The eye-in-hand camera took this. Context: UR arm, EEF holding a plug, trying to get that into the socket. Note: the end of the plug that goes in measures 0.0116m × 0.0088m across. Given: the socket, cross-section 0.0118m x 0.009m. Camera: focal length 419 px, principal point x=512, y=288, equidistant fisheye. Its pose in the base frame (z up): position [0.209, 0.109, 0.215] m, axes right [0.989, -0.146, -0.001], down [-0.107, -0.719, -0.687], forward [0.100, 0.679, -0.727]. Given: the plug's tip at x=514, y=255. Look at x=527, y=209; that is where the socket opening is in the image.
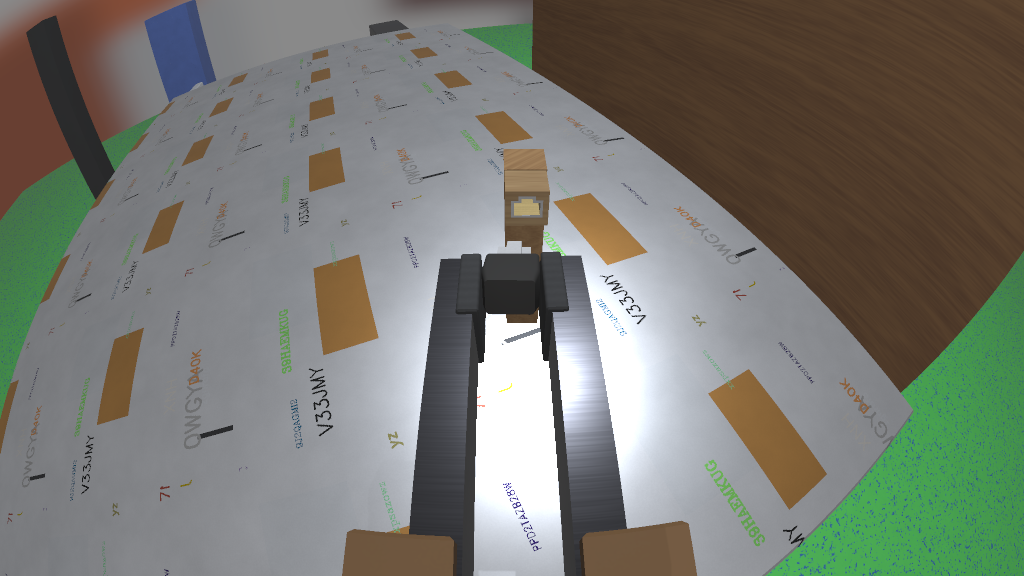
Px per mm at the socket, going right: 2.2
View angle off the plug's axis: 20.9°
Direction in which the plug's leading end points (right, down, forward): [0.05, -0.43, 0.90]
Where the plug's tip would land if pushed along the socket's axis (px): x=512, y=190
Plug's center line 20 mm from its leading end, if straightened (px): x=516, y=296
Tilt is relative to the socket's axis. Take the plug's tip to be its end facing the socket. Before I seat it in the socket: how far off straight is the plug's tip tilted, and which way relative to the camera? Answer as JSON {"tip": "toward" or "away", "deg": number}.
{"tip": "away", "deg": 21.5}
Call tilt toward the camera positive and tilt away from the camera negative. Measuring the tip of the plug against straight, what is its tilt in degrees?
-21.5°
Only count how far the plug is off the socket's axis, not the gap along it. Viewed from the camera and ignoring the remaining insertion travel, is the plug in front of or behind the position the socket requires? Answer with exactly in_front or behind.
in_front
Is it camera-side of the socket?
Yes.
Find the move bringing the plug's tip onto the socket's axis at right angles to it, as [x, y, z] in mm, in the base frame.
[6.4, -0.8, -10.0]
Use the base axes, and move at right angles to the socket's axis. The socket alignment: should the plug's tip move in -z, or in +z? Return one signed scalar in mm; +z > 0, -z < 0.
-10.0
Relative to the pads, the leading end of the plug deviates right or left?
Right
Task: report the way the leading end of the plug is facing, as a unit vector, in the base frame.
[0.18, 0.91, -0.36]
